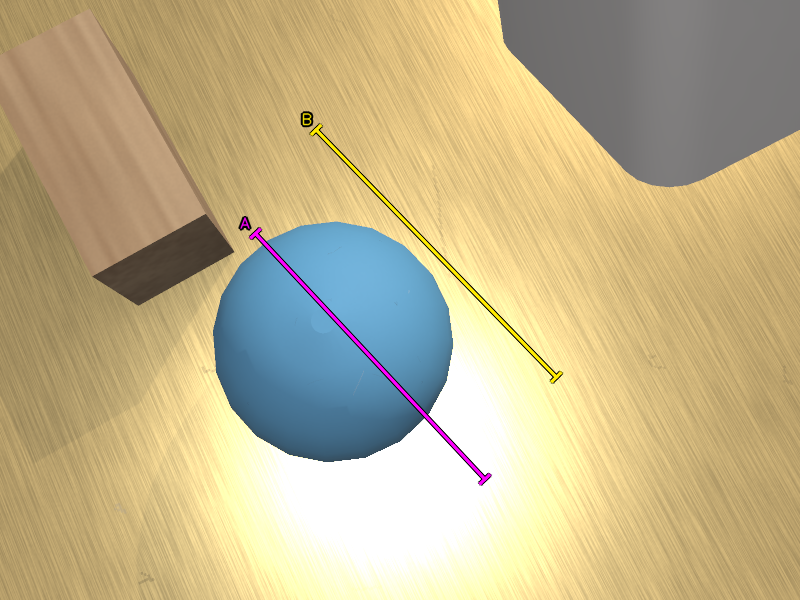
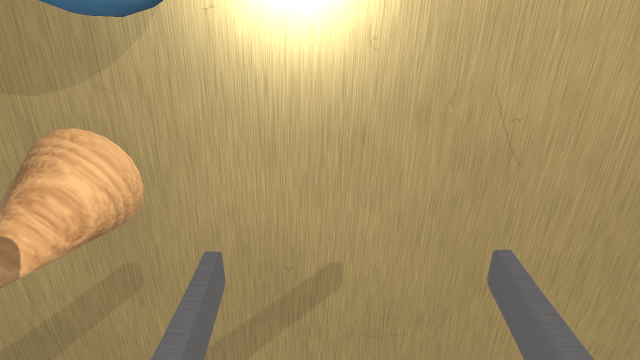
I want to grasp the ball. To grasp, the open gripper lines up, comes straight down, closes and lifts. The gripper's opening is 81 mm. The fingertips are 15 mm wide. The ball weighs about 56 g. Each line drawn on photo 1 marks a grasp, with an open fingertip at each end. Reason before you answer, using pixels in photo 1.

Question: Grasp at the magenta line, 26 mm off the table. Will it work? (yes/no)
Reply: Open fingertips: (255, 233) and (484, 479)
Way in: clear.
The fingers overlap it by 30 mm from their tips.
Width at the pads: 55 mm
Once gripped, the pads press on it head-on.
Weight: about 56 g
Center of mass: (333, 341), 4 mm horizontally from the middle of where it's gripped
The pads can hold that.
Answer: yes
